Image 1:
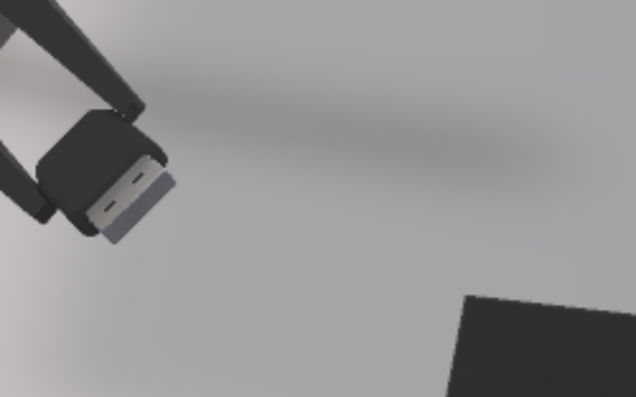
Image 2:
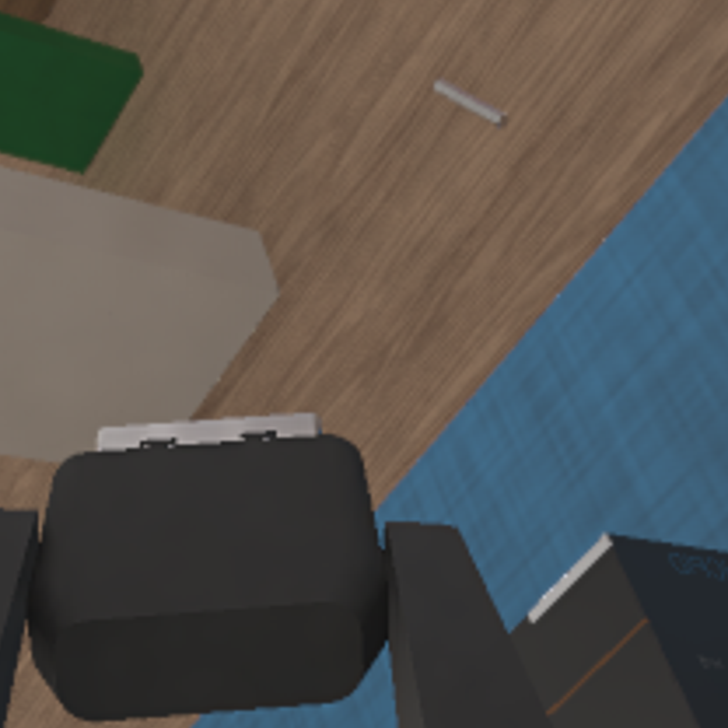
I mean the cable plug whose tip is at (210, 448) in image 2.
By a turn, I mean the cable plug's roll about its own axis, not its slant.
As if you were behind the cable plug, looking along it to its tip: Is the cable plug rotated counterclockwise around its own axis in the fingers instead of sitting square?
Yes
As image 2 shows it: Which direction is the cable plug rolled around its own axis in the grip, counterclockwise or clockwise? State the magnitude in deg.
Counterclockwise, 6°
